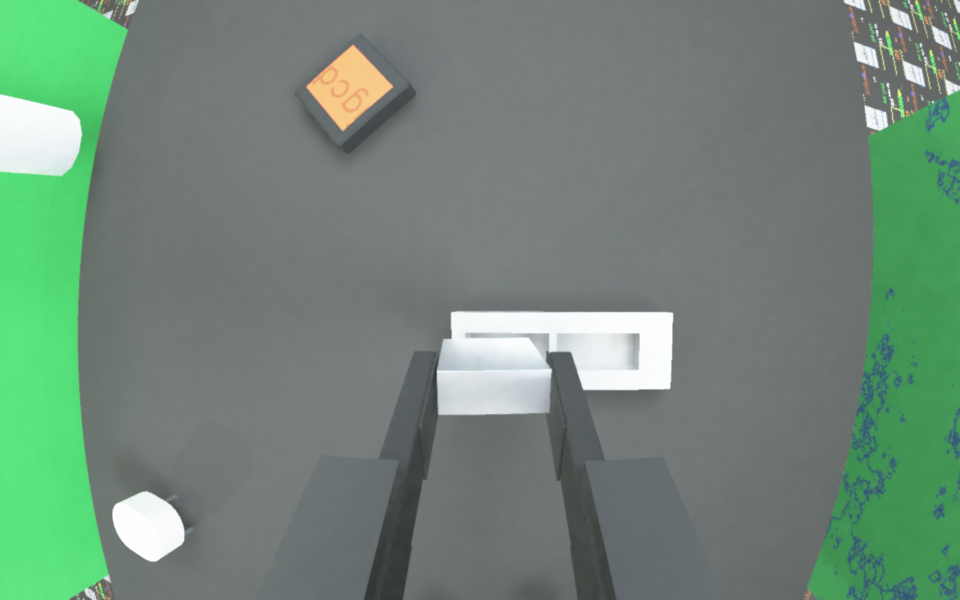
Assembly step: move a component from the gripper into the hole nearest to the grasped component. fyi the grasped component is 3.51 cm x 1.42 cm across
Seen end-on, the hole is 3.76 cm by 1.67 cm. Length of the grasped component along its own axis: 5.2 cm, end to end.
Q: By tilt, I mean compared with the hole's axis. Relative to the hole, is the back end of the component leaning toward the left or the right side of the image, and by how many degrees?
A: Toward the right side, 10 degrees

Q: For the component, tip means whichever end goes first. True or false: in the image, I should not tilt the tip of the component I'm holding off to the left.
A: True

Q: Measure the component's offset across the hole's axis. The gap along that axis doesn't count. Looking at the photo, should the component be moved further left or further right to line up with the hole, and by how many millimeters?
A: Further right, 8 mm

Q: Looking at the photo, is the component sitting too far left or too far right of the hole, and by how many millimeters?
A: Too far left, 8 mm

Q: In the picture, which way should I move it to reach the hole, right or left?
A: right

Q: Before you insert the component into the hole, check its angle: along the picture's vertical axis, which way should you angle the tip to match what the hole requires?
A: Down

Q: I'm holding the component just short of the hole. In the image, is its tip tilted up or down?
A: Up

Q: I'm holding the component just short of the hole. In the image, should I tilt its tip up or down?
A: Down
